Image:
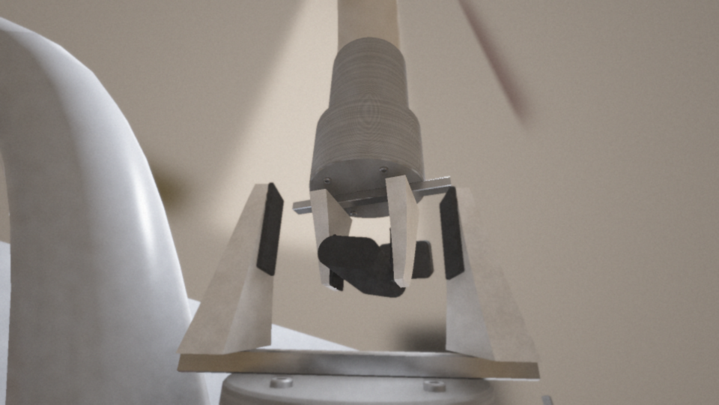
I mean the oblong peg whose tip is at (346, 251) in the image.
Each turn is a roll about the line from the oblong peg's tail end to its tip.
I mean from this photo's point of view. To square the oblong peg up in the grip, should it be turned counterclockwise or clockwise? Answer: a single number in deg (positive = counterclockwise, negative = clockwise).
10
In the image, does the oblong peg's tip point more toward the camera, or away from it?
toward
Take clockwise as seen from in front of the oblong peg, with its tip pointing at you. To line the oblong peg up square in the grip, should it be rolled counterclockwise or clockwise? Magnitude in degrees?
counterclockwise, 10°
